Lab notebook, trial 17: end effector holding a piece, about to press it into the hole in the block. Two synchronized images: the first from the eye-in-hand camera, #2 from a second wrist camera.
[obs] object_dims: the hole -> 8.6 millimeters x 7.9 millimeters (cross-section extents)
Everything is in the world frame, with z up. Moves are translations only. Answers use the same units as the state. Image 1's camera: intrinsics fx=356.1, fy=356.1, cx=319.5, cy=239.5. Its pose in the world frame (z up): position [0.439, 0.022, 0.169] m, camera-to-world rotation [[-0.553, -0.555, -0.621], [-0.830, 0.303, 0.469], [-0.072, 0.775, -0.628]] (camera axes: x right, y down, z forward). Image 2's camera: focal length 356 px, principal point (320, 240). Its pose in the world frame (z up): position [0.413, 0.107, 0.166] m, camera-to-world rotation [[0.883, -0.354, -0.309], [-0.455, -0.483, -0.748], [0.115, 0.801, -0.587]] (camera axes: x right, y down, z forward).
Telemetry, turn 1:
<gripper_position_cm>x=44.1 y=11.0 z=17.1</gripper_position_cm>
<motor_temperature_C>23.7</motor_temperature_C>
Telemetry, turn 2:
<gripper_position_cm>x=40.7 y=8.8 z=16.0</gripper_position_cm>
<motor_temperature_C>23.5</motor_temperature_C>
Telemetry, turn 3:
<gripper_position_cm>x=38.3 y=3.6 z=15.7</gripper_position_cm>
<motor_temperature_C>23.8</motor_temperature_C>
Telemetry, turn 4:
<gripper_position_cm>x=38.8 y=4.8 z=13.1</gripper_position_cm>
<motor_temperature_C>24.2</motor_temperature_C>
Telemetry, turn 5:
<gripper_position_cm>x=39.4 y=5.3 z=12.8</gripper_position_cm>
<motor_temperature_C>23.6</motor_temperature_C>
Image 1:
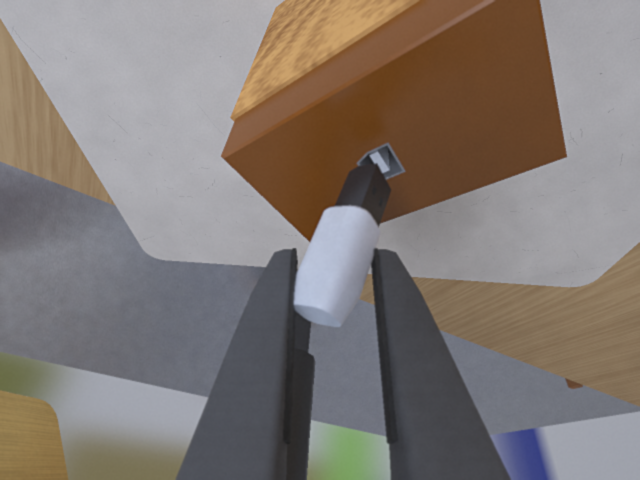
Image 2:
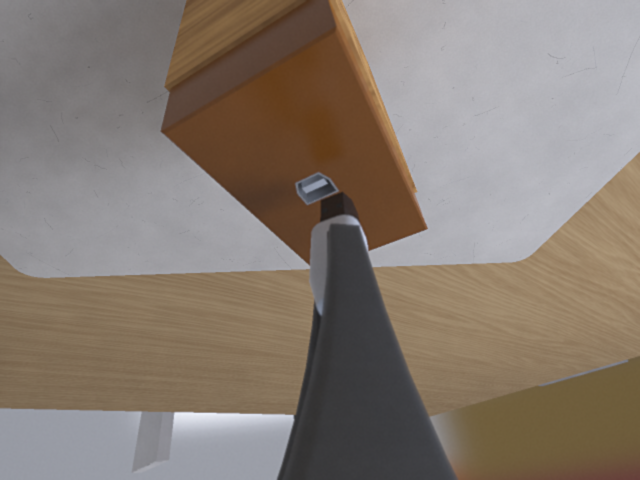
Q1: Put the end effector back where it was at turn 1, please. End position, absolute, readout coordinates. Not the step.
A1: x=44.1 y=11.0 z=17.1
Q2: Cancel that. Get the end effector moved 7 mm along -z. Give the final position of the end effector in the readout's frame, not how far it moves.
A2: x=39.4 y=5.3 z=12.1
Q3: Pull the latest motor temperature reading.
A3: 23.6 C
